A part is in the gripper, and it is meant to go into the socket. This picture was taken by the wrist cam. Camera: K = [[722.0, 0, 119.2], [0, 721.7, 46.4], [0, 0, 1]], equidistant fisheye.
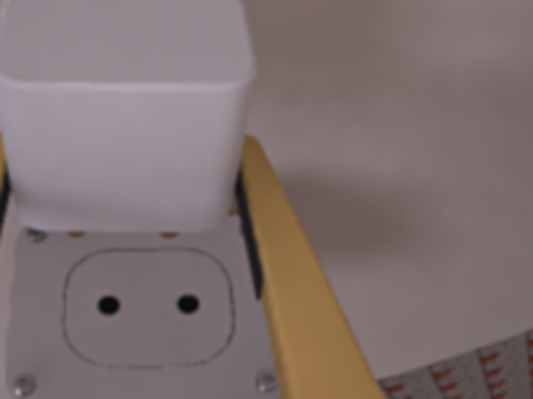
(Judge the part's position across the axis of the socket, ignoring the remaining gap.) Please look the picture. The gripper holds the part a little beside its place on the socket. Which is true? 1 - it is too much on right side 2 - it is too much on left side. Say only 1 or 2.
2
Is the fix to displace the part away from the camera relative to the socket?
No
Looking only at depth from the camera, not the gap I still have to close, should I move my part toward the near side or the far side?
Toward the near side.
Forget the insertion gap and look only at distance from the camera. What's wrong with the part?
Too far from the camera.
